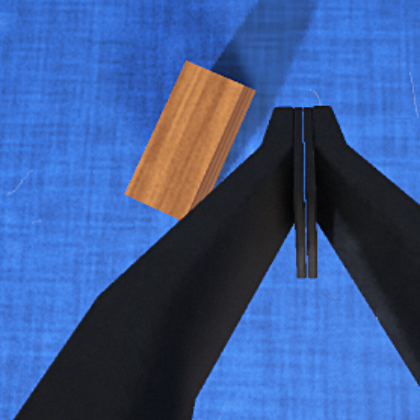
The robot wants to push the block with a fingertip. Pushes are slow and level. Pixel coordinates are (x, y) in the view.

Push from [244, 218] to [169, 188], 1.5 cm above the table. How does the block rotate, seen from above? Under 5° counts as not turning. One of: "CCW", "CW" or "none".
CW
